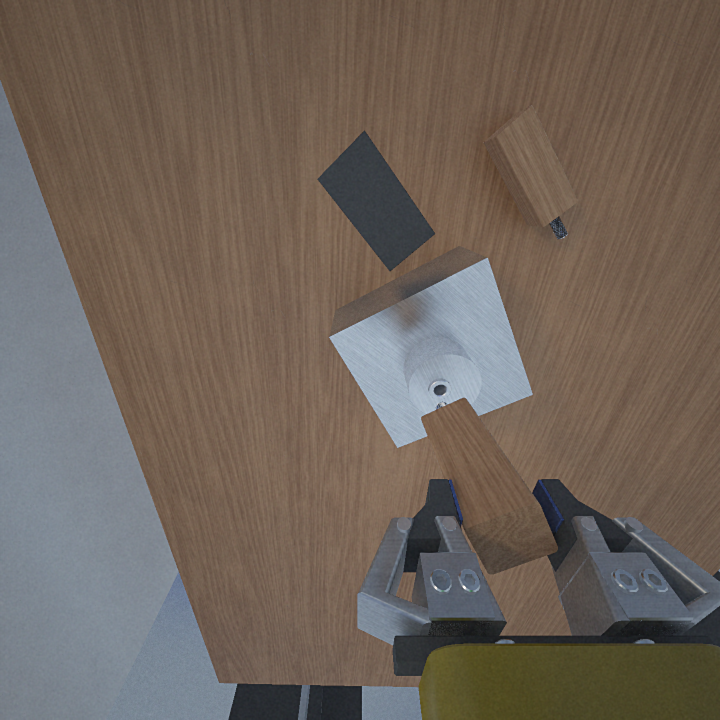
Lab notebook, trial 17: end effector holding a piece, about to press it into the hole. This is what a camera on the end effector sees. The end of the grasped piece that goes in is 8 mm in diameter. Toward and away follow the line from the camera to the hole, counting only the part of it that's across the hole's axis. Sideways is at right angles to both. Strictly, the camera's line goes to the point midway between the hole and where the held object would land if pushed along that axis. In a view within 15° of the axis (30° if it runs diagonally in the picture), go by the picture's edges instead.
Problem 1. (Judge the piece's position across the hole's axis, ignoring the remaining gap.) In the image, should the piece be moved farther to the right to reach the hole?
Yes
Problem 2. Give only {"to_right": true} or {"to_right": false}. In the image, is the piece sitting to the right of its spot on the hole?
{"to_right": false}
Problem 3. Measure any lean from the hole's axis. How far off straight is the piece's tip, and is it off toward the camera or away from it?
5°, away from the camera
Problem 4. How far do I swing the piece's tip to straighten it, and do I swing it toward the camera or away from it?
5°, toward the camera
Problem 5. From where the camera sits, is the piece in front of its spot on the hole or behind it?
in front
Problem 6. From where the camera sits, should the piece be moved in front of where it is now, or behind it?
behind
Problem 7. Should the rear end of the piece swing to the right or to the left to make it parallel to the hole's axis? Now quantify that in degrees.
3° left
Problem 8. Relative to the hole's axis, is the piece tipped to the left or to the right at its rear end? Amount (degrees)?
3° right
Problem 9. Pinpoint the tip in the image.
x=441, y=407
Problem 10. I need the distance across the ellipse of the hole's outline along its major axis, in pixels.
13
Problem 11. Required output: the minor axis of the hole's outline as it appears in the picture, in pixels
11
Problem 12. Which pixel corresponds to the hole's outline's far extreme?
x=442, y=395
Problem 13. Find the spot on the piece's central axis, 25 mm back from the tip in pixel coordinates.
x=453, y=429
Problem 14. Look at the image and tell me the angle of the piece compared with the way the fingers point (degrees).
11
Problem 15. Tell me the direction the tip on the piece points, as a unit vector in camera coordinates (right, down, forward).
[-0.02, -0.36, 0.93]
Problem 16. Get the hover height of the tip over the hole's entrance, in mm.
19.3
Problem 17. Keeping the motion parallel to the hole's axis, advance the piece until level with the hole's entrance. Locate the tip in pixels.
x=435, y=390
